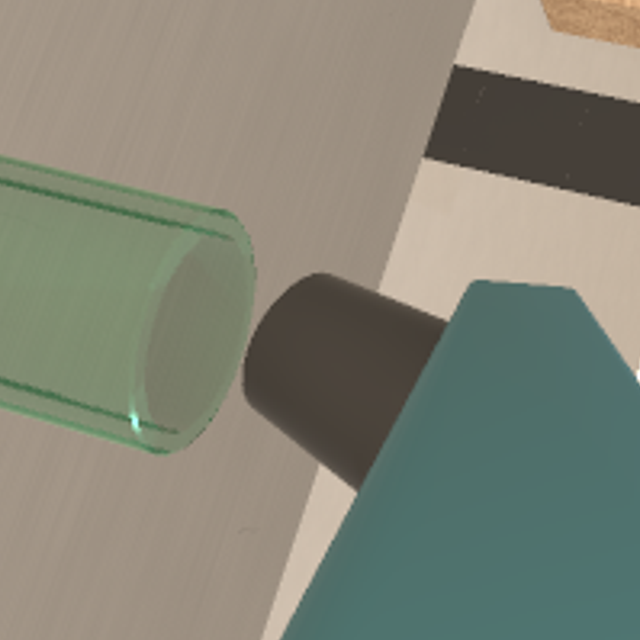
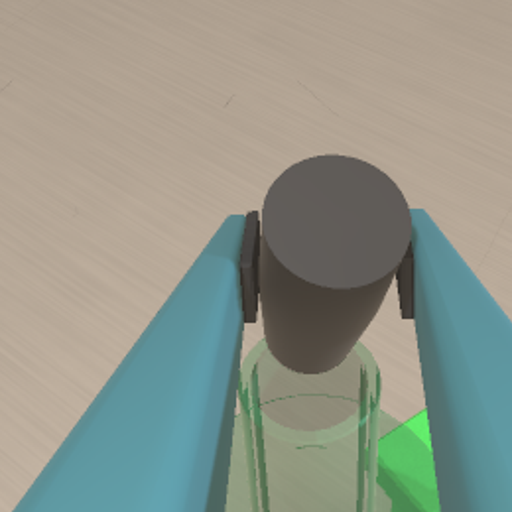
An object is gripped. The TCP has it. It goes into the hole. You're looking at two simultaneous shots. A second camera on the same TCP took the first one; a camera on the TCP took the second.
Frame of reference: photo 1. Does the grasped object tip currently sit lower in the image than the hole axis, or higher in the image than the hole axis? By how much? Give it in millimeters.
Higher, 1.6 mm
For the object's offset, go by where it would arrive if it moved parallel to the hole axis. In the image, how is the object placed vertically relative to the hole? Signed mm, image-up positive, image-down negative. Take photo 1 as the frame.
+1.6 mm
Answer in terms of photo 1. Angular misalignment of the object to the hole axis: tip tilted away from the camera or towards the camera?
Away
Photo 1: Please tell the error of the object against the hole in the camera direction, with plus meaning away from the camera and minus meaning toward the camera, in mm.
+3.3 mm
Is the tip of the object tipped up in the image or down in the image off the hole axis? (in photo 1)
Up
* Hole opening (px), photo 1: [198, 333]
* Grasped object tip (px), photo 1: [296, 343]
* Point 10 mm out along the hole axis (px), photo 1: [289, 358]
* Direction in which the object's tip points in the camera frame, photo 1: [-0.78, -0.41, 0.47]
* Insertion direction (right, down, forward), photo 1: [-0.93, -0.23, 0.29]
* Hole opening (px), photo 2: [309, 379]
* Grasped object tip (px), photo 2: [309, 330]
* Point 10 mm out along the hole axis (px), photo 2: [308, 344]
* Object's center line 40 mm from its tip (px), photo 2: [336, 221]
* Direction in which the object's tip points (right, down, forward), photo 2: [-0.08, 0.54, 0.84]
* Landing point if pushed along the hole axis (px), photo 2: [310, 362]
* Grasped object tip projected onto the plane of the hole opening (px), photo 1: [216, 321]
